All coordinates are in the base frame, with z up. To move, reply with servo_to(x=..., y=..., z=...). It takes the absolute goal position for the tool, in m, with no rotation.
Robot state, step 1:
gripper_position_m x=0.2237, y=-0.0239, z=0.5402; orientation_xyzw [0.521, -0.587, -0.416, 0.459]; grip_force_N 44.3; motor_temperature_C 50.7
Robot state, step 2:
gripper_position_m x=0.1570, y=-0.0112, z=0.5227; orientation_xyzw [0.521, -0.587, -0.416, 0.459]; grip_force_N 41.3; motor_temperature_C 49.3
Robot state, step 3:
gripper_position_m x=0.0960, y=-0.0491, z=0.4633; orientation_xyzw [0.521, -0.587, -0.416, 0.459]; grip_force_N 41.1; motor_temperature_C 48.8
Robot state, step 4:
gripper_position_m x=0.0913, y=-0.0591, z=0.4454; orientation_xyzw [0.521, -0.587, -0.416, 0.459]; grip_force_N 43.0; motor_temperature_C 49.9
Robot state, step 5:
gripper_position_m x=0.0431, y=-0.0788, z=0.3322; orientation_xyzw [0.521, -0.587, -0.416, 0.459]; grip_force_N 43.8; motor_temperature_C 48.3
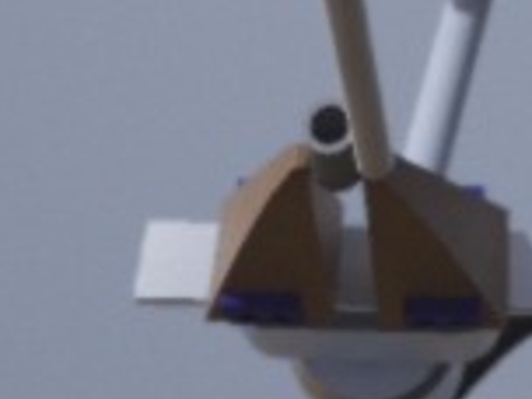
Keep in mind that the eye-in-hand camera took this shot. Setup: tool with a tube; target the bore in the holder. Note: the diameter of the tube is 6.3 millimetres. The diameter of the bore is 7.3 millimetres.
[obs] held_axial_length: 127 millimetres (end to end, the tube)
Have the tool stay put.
servo_to(x=0.0431, y=-0.0788, z=0.3322)
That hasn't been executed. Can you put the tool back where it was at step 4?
servo_to(x=0.0913, y=-0.0591, z=0.4454)
